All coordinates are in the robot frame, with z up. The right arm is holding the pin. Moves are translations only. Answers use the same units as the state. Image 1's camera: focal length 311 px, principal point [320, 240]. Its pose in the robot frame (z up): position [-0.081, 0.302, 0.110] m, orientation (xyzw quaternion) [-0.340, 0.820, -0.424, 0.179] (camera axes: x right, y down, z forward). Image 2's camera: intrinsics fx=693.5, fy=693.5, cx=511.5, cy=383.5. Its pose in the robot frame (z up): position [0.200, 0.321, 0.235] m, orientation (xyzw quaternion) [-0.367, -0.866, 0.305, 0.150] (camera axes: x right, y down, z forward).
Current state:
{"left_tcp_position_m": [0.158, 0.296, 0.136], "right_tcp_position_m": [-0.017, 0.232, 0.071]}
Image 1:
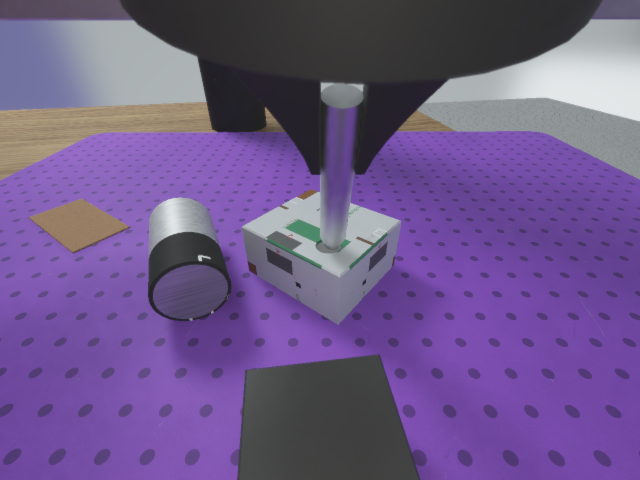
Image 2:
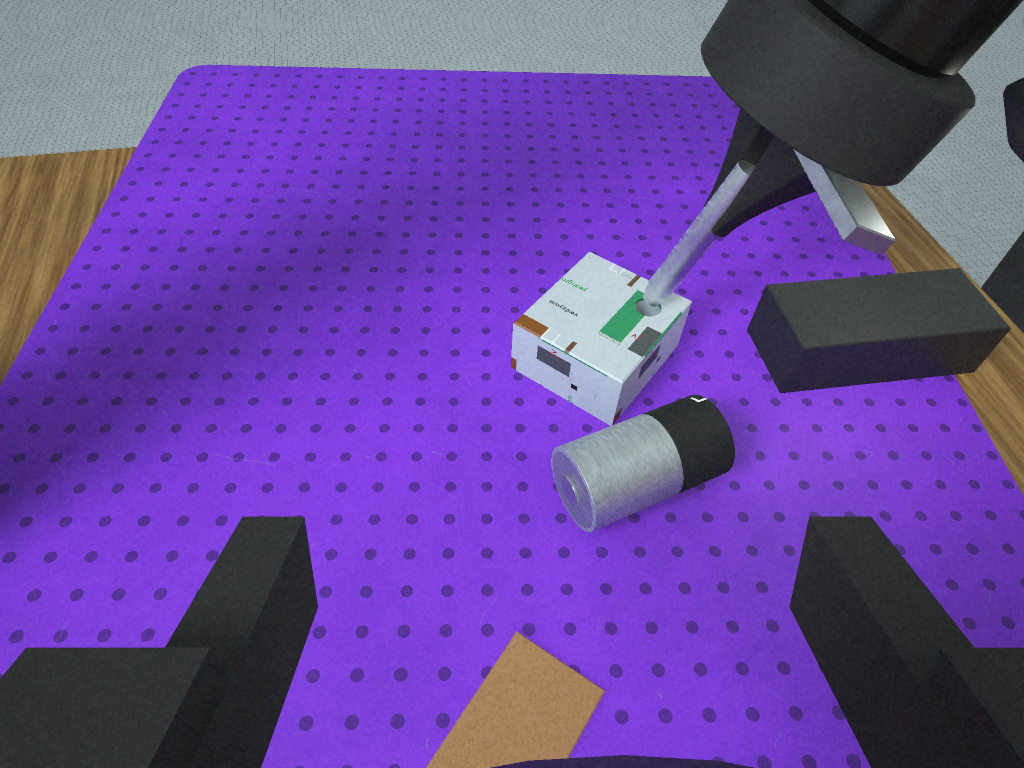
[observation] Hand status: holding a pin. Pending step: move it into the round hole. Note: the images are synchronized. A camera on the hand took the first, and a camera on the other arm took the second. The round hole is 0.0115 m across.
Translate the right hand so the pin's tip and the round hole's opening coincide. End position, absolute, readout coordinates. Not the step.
[-0.015, 0.233, 0.069]
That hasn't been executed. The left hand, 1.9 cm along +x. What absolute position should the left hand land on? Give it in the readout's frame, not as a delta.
[0.177, 0.296, 0.136]
